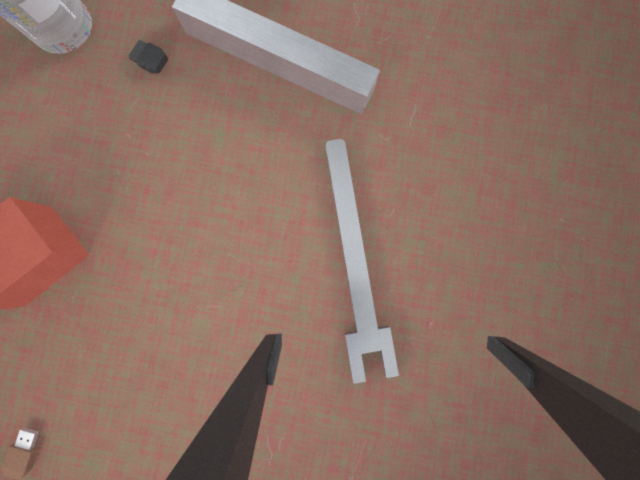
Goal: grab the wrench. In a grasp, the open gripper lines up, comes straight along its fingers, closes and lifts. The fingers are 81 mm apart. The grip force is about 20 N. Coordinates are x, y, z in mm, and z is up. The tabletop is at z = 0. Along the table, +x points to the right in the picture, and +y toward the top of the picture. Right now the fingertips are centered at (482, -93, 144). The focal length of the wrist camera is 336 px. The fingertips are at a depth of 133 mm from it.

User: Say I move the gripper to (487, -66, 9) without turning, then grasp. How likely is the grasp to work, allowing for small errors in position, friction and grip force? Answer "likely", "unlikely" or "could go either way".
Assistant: could go either way
